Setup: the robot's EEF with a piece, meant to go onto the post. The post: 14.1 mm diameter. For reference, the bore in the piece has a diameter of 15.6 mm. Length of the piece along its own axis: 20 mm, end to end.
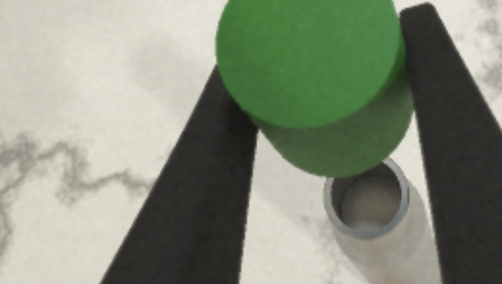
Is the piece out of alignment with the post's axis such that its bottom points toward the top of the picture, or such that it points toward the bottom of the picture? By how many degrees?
0°
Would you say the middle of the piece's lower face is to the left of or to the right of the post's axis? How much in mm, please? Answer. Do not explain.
Right, 1.7 mm
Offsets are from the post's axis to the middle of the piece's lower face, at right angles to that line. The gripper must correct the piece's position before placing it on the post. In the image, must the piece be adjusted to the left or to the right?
To the left
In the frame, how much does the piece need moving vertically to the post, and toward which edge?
1.5 mm, toward the bottom edge
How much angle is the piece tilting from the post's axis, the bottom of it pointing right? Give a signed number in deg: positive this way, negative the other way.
+1
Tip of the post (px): (365, 194)
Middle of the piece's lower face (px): (336, 98)
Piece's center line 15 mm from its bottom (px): (314, 52)
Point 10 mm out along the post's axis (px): (358, 180)
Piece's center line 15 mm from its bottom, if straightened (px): (316, 53)
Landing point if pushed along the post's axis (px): (375, 184)
